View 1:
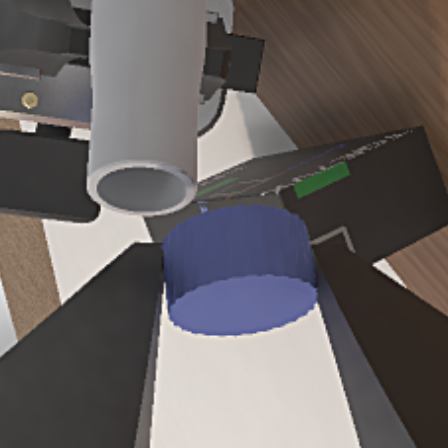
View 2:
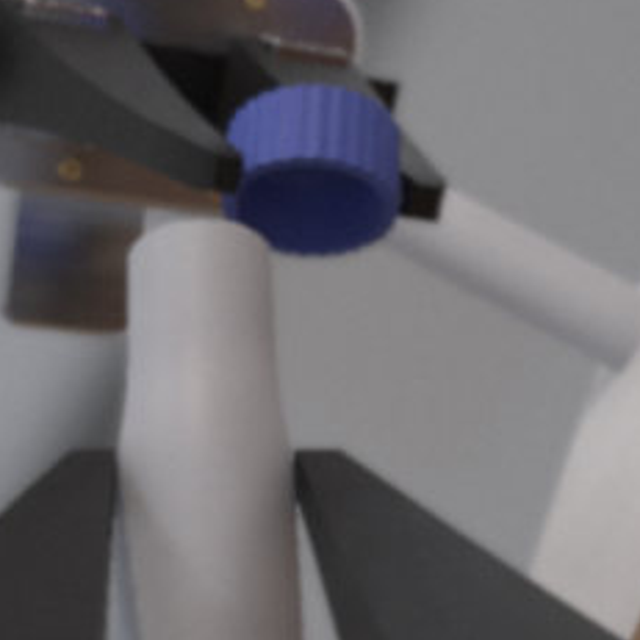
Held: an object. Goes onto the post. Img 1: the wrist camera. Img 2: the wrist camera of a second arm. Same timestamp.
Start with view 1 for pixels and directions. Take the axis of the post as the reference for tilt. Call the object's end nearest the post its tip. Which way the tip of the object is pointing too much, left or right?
It points too much to the left.

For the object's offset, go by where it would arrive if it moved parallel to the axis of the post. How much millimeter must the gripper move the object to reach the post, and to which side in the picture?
15.5 mm to the left

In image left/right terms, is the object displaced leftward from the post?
No
